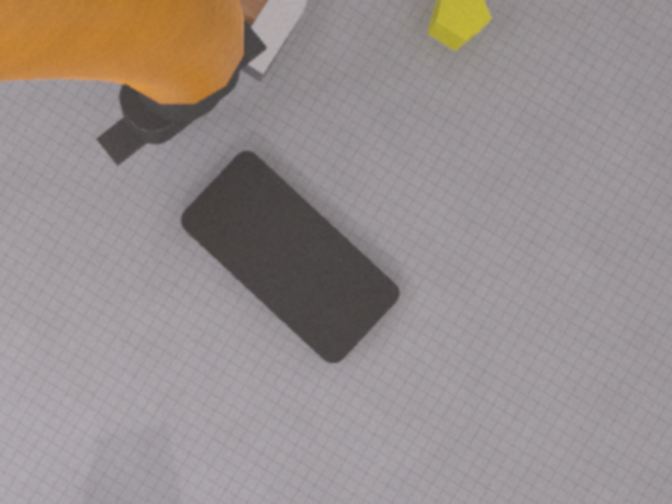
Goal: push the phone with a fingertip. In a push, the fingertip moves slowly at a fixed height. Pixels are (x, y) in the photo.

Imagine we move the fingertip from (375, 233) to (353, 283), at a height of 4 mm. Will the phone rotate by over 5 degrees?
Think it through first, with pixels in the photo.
In the photo, it goes mostly down.
The center of mass is at (289, 257).
The push's line passes right of the center of mass.
Pushing down, right of the center of mass, turns it clockwise.
Answer: Yes.
